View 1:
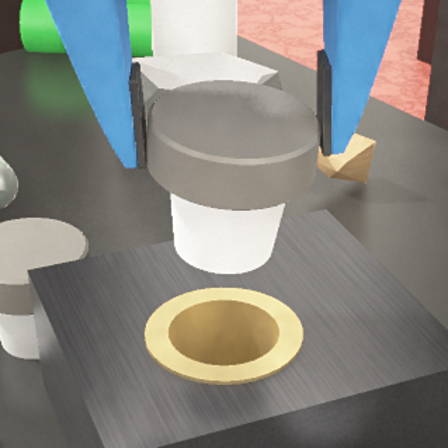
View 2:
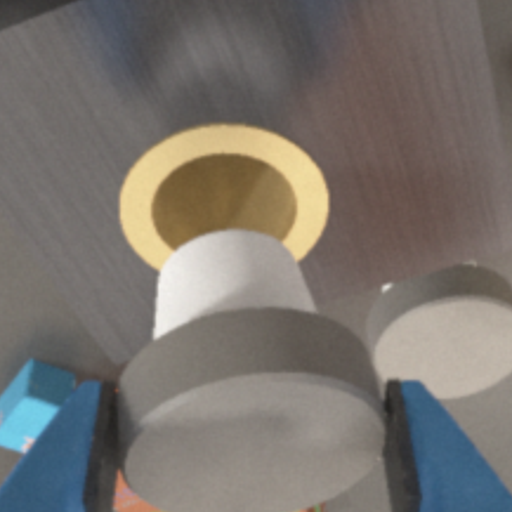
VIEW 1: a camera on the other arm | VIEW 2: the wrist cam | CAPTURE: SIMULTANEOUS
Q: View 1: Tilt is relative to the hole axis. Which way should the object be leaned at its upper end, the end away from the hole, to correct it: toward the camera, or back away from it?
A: Back away from it
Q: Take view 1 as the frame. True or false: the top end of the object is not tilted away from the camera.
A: True
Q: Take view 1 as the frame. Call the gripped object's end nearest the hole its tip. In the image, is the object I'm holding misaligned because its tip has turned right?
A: No
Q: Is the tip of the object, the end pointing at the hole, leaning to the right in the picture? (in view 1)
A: No
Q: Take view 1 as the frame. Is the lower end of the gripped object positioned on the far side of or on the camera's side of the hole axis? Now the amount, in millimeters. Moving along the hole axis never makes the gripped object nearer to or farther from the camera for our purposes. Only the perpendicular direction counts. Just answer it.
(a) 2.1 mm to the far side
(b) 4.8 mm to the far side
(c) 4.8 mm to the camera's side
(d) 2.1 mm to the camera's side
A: b
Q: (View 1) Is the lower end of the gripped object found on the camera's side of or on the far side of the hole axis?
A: far side
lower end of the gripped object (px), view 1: [223, 244]
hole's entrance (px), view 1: [223, 331]
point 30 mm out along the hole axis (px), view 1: [223, 242]
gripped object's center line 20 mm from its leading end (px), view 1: [229, 182]
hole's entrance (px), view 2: [224, 212]
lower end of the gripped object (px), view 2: [228, 280]
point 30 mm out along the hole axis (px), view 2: [230, 311]
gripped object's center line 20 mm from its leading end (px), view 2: [241, 363]
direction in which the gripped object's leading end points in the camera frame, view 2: [-0.13, -0.70, 0.70]
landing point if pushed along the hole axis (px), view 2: [223, 195]
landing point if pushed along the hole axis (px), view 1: [223, 321]
